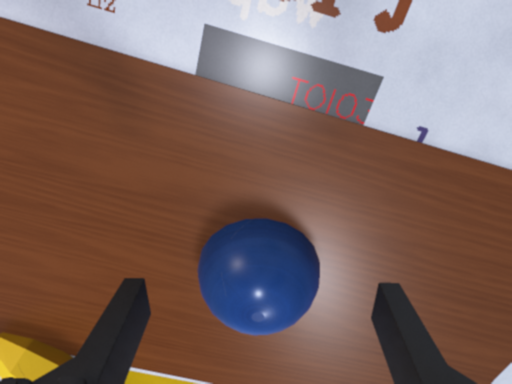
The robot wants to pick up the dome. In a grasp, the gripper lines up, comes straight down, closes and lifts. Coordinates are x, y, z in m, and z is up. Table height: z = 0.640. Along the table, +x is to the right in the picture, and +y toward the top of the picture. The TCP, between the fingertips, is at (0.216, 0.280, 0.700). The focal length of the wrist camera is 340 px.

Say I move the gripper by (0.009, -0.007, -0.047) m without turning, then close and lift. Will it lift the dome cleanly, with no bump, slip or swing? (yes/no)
no
